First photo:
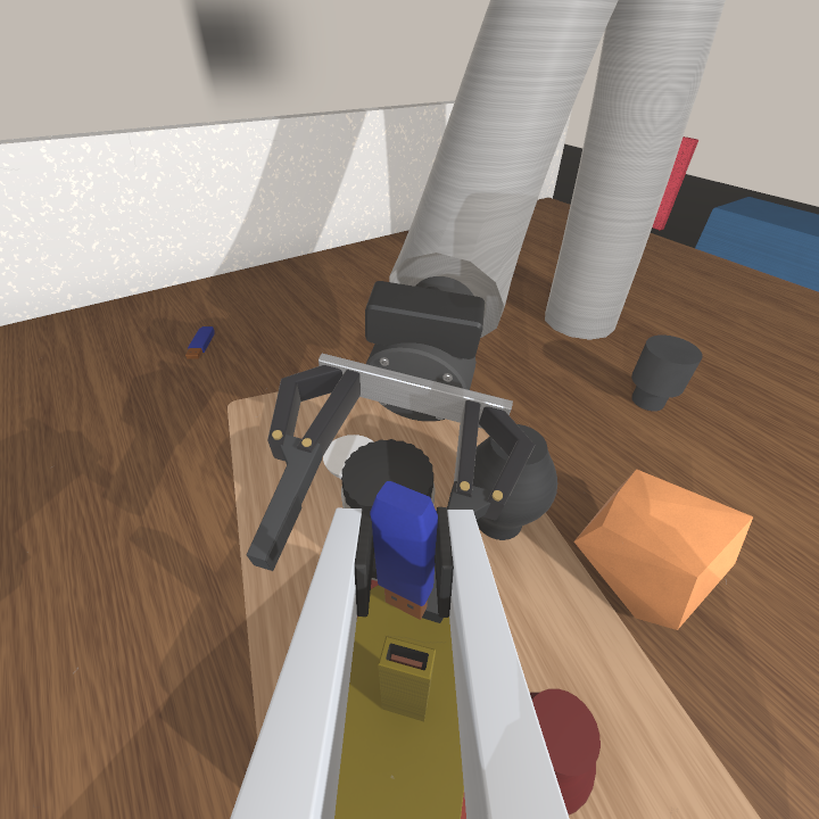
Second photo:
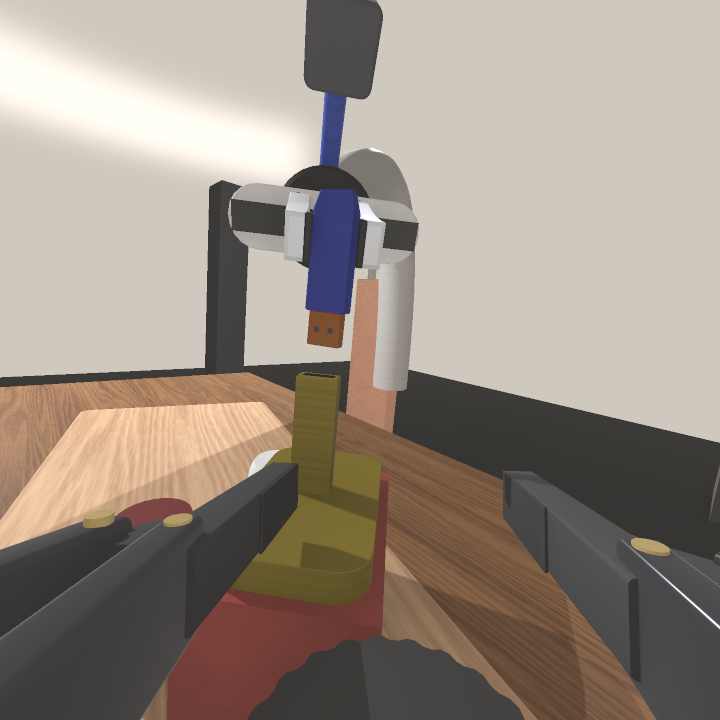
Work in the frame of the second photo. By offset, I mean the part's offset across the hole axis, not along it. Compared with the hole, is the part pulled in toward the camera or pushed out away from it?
Pulled in

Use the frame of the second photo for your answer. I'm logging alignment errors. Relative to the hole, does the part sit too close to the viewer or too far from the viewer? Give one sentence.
It sits too close to the viewer.

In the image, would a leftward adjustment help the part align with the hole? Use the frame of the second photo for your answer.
Yes

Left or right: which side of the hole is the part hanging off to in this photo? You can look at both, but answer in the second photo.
right

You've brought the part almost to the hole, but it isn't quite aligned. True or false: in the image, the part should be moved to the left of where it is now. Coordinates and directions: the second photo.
True
